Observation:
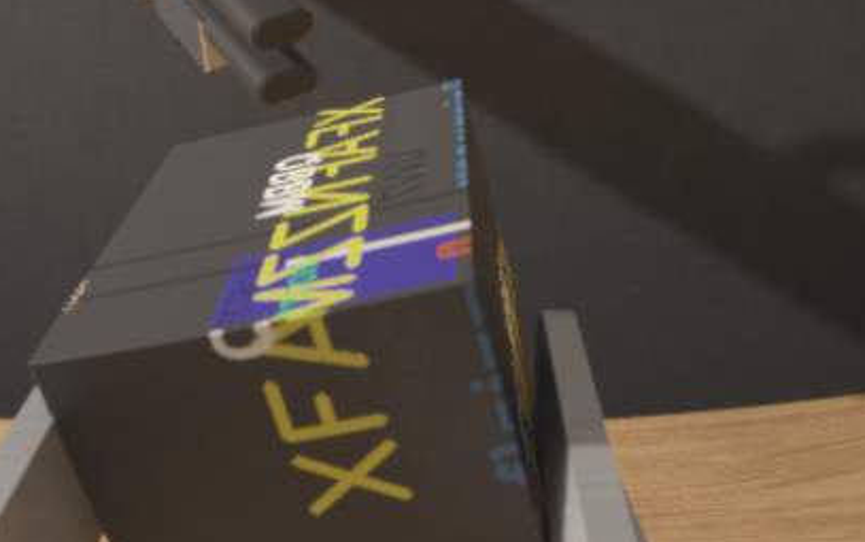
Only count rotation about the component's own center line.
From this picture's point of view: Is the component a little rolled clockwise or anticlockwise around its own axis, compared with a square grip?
anticlockwise
